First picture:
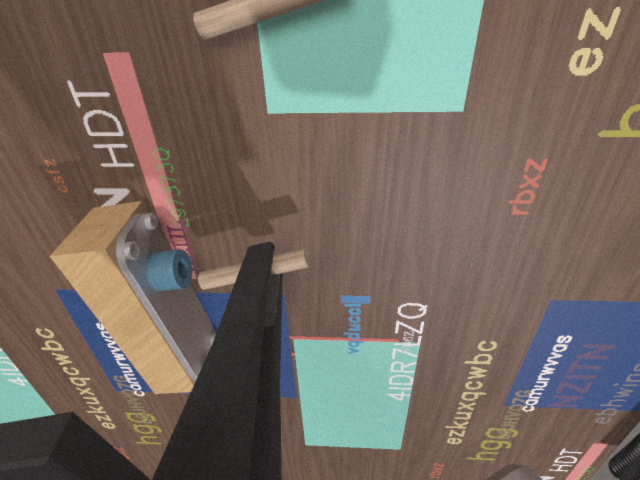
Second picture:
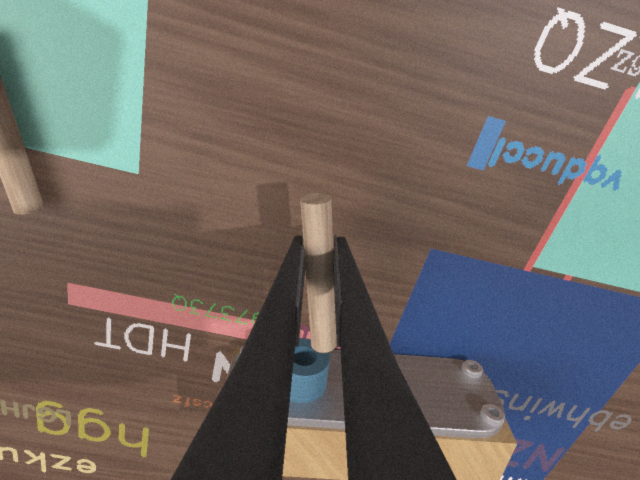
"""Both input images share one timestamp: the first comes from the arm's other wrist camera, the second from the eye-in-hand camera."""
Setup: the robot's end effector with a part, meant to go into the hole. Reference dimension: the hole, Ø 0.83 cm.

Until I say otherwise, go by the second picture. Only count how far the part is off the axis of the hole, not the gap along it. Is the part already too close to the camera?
Yes
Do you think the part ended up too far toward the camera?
Yes
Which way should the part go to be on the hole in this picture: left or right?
left
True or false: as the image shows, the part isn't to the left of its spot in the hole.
True
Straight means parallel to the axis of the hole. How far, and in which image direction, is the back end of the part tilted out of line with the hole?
8° to the left
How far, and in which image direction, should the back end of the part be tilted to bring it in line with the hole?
8° to the right
